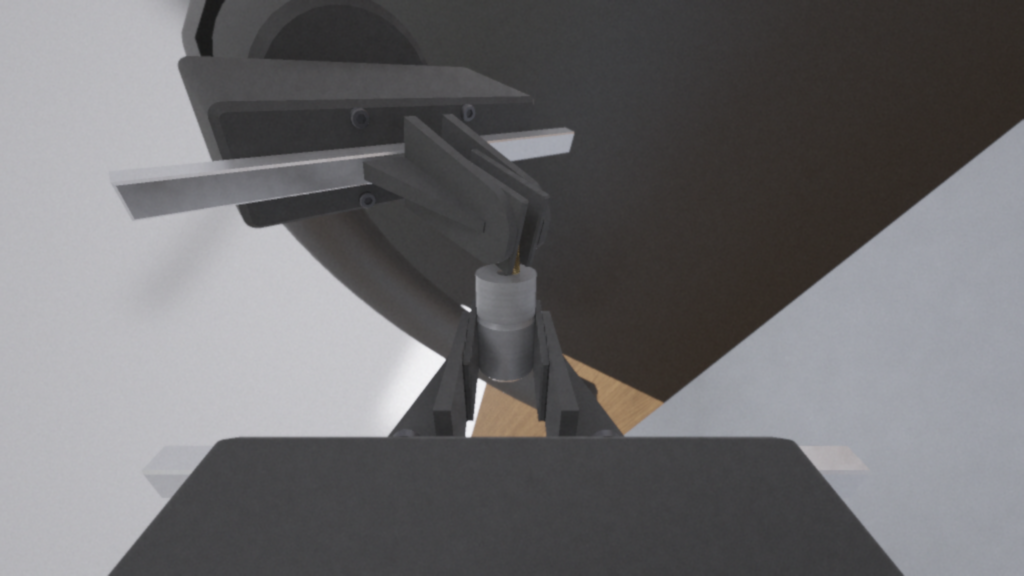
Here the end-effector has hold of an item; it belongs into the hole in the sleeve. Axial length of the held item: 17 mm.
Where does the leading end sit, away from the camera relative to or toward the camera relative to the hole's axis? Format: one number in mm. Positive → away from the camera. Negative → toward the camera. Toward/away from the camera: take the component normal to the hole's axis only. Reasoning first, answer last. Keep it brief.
Leading end at [514, 271], hole at [506, 272]
Gap along the axis ≈ 1.1 mm
Pushed straight in, it lands at [514, 275]
Its miss has a component of 3.2 px toward the camera
Scale that way ≈ 1.27 px/mm
Offset = 3.2 / 1.27 = 2.5 mm
Final answer: -2.5
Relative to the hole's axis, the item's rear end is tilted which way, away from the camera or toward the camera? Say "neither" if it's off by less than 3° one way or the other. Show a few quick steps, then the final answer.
If it were straight, the item would be seen about 71° from end-on
It's seen about 56° from end-on
Its rear end leans 71 - 56 = 15° toward the camera, so its leading end points away from the camera
Final answer: Toward
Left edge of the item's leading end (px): [508, 271]
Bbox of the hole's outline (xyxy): [497, 269, 514, 275]
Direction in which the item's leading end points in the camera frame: [0.05, 0.81, 0.58]
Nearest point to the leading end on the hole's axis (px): [506, 268]
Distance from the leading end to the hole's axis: 3.4 mm
